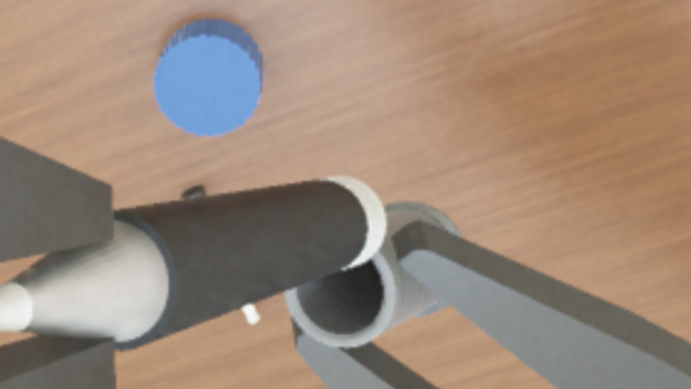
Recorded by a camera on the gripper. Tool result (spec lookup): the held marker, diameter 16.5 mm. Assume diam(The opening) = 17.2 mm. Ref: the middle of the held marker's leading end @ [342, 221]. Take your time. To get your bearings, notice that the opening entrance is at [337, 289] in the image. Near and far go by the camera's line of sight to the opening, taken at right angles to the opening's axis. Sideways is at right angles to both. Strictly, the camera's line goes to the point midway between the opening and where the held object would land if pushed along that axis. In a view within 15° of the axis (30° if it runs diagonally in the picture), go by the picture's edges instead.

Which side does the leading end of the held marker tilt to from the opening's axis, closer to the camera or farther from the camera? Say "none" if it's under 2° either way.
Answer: Farther

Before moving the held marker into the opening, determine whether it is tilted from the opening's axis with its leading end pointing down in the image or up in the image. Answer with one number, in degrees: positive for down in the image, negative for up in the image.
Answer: 0.3

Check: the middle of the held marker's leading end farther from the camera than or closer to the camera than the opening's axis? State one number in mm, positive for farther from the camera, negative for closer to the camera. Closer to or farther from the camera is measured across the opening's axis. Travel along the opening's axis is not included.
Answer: -6

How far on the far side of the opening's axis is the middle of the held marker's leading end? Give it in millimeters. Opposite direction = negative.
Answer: -6
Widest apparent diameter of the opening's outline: 95 px
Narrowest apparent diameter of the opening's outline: 86 px
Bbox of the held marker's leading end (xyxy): [304, 181, 381, 260]
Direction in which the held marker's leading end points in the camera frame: [0.48, 0.02, 0.88]
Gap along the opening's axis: 1 mm
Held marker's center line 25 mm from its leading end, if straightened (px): [289, 236]
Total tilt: 4.7°
